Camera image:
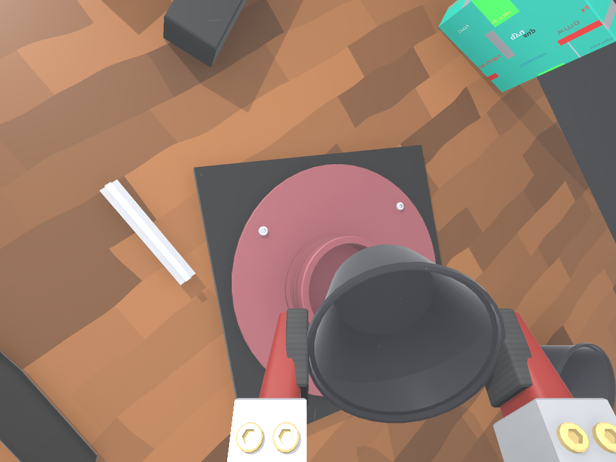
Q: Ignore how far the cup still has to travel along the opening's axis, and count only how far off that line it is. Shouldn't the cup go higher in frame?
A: No
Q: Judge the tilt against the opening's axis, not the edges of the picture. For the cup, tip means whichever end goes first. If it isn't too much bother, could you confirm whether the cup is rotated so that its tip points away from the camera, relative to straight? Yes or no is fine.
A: Yes
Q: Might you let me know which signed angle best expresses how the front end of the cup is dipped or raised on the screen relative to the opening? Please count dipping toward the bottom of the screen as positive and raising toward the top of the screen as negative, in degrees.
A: -30°
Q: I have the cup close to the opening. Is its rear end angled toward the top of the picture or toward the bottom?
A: Bottom
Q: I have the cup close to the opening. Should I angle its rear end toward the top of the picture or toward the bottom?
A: Top
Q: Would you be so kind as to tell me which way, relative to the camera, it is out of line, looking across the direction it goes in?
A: Toward the camera
